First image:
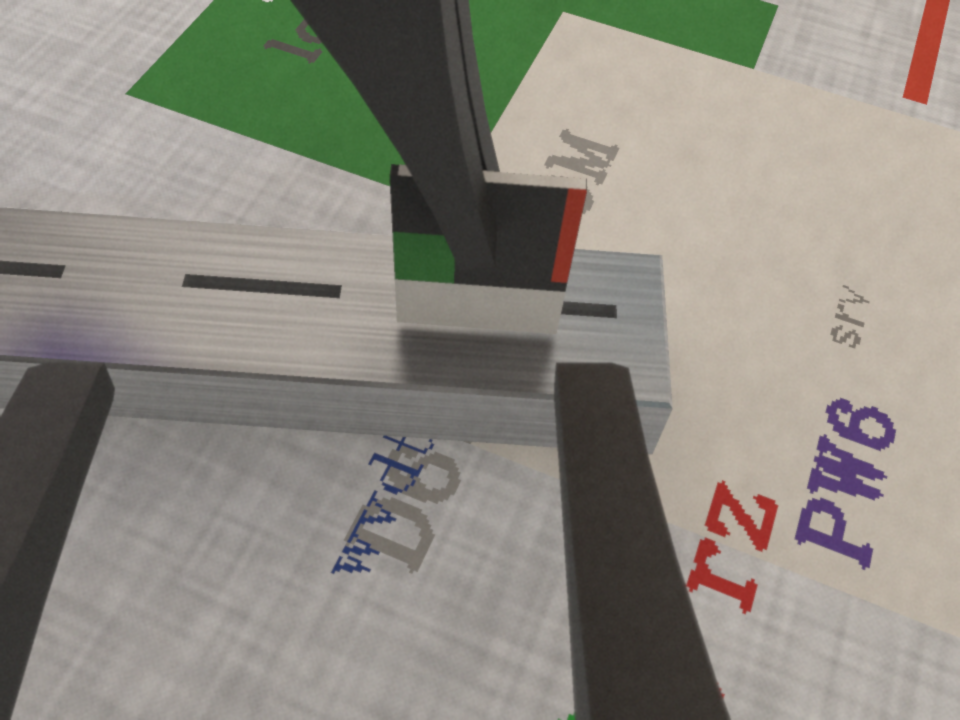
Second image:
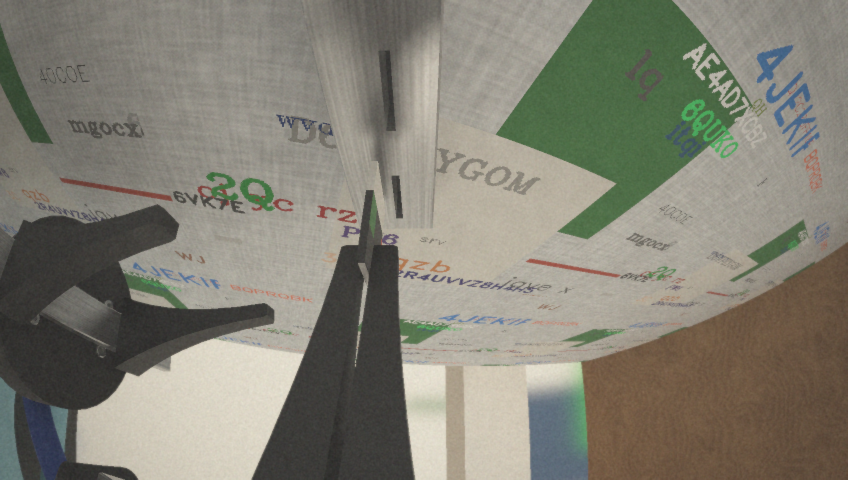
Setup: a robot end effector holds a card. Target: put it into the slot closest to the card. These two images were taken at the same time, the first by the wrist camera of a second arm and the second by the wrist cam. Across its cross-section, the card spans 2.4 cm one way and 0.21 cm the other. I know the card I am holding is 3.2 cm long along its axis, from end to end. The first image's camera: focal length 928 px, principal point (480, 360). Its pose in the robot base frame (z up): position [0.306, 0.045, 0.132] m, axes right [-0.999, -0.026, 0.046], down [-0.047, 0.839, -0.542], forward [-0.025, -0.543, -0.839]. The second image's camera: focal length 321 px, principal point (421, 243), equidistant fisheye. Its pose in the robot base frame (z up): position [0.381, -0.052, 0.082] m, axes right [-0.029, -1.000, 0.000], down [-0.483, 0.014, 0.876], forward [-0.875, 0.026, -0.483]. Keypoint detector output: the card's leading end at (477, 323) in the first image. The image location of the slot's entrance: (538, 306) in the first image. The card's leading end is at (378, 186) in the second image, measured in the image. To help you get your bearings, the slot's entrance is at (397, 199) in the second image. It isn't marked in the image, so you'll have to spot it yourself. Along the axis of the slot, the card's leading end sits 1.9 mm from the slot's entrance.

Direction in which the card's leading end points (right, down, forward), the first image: [-0.05, 0.52, 0.85]
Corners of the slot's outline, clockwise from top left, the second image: (391, 175), (399, 175), (403, 218), (396, 218)
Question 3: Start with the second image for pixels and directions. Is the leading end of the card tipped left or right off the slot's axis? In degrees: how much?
Right, 1 degree
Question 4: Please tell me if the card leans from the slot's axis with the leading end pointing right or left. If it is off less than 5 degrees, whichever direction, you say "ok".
ok
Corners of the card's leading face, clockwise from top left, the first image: (398, 311), (556, 323), (556, 334), (396, 322)
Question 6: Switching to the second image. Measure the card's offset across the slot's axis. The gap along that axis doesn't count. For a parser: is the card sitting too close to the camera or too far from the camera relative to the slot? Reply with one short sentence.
It is too close to the camera.
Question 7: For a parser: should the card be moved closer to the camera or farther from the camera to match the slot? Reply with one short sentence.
It should be moved farther from the camera.
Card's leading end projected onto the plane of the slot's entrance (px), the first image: (476, 330)
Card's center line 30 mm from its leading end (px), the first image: (488, 187)
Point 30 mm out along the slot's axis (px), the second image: (394, 280)
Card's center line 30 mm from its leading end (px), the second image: (368, 273)
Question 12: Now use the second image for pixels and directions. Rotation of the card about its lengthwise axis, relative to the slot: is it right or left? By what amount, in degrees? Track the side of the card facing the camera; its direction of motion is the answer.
0 degrees
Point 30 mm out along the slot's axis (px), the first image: (561, 168)
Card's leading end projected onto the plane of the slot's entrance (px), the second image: (379, 181)
